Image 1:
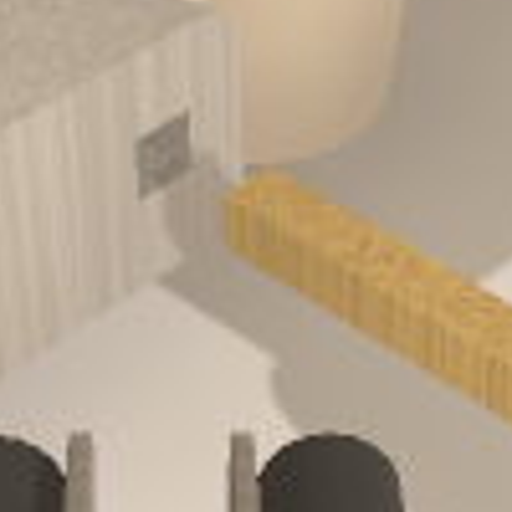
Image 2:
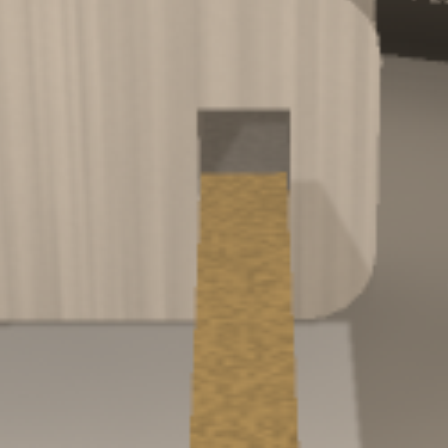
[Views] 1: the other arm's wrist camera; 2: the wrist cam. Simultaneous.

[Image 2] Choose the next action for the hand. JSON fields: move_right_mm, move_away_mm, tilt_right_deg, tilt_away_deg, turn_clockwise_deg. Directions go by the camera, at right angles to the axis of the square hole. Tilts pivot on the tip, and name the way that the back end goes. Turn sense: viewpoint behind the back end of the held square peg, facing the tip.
{"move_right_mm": 0.0, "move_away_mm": -0.3, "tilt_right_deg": 0, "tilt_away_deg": 0, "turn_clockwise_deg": 0}
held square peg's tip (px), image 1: (247, 206)
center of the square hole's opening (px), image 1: (164, 155)
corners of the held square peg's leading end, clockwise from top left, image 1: (222, 195), (270, 165), (270, 217), (224, 247)
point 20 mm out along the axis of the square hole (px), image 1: (295, 233)
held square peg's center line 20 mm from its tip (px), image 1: (385, 289)
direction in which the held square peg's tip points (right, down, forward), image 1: [-0.69, -0.47, 0.55]
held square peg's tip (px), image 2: (244, 213)
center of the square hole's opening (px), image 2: (244, 152)
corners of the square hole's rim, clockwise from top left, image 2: (197, 109), (290, 108), (289, 195), (199, 196)
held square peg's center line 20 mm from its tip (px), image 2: (244, 316)
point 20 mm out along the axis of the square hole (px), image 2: (244, 244)
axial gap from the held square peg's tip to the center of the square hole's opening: 13 mm
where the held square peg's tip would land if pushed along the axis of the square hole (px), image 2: (244, 155)
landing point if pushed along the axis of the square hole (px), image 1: (164, 157)
